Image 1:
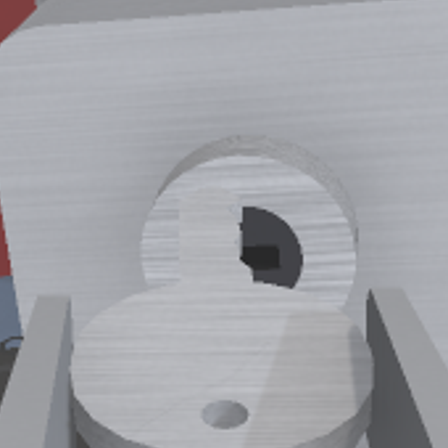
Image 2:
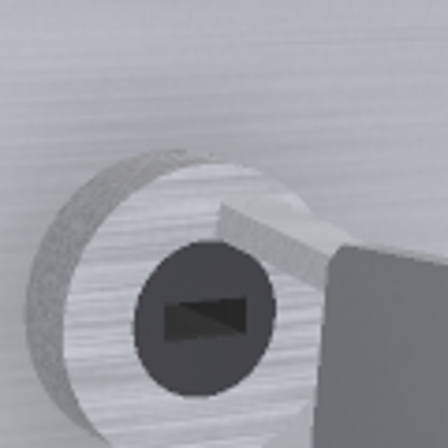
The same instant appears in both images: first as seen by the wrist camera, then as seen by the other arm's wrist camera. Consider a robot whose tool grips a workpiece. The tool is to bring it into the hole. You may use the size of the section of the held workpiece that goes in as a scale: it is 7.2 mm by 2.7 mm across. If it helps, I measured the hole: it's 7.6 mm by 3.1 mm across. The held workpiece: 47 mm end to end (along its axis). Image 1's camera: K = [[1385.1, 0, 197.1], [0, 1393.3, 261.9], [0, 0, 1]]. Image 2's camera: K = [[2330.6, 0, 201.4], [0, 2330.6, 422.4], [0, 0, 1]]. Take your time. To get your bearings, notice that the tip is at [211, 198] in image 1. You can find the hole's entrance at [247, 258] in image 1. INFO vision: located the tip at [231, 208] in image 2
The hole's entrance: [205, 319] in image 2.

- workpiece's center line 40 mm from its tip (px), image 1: [224, 418]
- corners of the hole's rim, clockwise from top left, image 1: [213, 247], [278, 244], [280, 269], [216, 271]
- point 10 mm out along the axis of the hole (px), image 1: [237, 293]
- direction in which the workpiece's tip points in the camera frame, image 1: [-0.02, -0.51, 0.86]
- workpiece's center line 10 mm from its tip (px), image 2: [311, 247]
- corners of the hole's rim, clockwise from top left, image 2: [163, 304], [247, 297], [245, 334], [163, 342]
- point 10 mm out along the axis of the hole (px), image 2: [265, 346]
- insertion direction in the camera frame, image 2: [-0.47, -0.25, 0.85]
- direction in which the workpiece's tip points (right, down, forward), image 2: [-0.58, -0.36, 0.73]
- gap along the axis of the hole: 8 mm
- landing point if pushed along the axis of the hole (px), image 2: [184, 191]
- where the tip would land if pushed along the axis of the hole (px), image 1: [220, 174]
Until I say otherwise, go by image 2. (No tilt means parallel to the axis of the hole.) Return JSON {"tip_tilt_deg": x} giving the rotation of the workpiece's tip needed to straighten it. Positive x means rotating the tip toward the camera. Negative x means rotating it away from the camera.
{"tip_tilt_deg": -11}
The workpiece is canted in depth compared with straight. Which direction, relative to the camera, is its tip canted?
Toward the camera
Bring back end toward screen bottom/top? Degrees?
Toward screen top, 4°
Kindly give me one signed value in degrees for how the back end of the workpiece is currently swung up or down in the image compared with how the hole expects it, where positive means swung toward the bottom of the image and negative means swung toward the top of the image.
+4°
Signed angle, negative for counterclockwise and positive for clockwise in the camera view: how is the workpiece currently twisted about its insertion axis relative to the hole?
6°
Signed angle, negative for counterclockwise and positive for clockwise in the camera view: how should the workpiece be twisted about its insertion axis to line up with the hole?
-6°
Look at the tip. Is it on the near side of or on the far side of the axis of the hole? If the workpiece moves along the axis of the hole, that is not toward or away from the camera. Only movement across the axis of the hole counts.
near side
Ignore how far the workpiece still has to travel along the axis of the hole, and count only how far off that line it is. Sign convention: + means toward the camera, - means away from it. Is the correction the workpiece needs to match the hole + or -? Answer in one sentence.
The correction is -.
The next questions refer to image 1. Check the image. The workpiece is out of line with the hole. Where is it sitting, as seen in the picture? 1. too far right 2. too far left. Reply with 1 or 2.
2
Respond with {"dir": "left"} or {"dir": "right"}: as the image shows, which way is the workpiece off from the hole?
{"dir": "left"}
